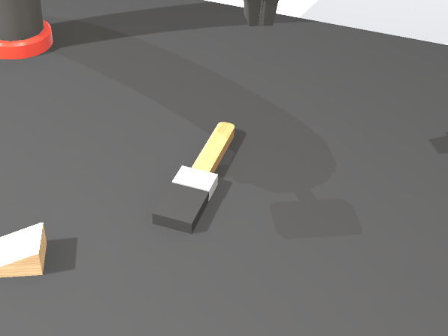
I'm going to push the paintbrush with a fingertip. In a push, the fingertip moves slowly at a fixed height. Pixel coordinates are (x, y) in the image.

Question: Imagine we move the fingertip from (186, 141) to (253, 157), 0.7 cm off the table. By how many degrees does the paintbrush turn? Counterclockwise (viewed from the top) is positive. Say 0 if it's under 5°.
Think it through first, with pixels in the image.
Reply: In the image, it goes mostly right.
The center of mass is at (198, 176).
The push's line passes above the center of mass.
Pushing right, above the center of mass, turns it clockwise.
Answer: -39
